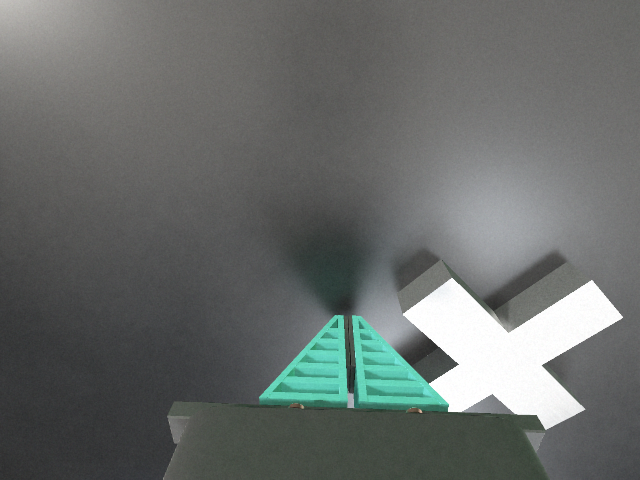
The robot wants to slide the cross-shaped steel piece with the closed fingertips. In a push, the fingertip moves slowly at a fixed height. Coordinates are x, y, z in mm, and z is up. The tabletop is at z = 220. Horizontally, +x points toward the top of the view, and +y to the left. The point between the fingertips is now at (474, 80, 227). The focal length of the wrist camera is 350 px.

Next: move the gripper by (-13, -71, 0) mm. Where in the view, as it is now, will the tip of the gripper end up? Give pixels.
(508, 356)

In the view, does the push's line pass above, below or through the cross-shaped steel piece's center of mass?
Through it

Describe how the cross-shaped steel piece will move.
It slides along with almost no turn.

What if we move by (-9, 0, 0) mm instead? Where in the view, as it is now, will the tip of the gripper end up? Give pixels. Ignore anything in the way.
(345, 345)
